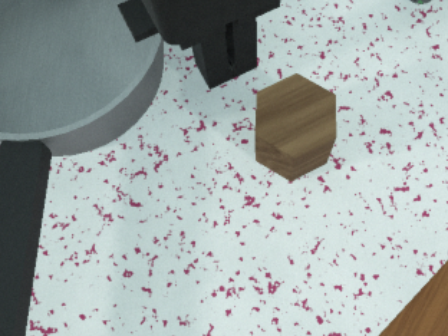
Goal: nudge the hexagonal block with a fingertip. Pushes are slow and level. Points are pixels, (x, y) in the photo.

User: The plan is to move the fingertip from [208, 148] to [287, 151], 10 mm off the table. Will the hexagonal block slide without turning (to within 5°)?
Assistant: No.

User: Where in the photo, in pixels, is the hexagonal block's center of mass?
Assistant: [293, 129]

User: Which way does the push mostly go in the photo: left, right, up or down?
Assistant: right
